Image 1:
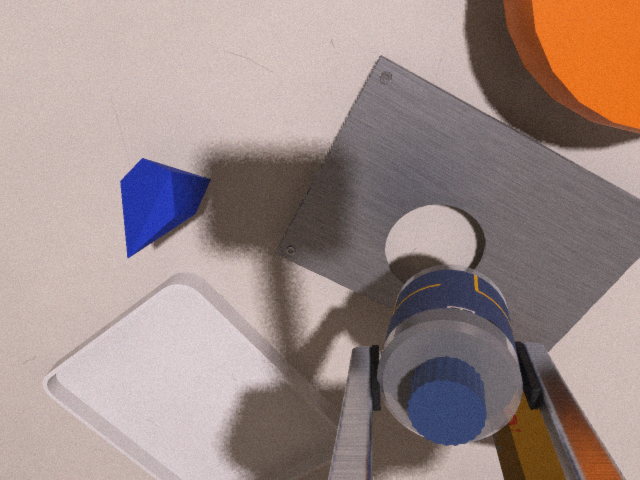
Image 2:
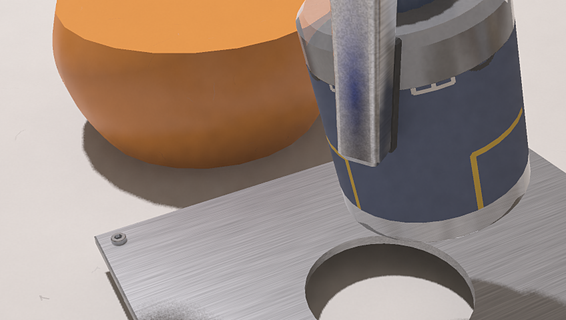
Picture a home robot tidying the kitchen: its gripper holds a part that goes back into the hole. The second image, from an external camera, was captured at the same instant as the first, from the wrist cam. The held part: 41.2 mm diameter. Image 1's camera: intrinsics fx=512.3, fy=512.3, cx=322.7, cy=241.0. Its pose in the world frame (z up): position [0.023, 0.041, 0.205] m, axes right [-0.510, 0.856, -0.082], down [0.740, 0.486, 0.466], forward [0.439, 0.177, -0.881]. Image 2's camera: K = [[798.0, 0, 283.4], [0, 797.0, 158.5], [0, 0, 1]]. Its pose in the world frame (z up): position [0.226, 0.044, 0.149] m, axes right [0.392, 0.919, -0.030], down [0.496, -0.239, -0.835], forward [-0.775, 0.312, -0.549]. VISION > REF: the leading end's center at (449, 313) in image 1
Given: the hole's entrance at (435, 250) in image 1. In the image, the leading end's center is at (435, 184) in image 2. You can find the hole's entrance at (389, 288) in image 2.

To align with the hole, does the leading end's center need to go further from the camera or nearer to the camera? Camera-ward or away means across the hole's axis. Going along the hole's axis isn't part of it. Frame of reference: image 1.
Nearer
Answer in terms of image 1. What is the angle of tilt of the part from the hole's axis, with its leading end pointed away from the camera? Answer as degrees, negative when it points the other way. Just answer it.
11.6
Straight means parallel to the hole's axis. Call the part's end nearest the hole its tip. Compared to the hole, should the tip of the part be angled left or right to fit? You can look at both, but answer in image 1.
Left.
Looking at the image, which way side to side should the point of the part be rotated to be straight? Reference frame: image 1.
Left
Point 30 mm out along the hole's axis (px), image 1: (443, 288)
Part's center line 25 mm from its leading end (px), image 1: (448, 347)
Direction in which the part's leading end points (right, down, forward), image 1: [0.24, -0.31, 0.92]
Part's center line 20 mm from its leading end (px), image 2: (421, 112)
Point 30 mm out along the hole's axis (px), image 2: (394, 191)
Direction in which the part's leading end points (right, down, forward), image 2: [0.25, 0.79, 0.56]
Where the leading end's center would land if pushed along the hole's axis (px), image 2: (425, 296)
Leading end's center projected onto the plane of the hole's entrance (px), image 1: (439, 267)
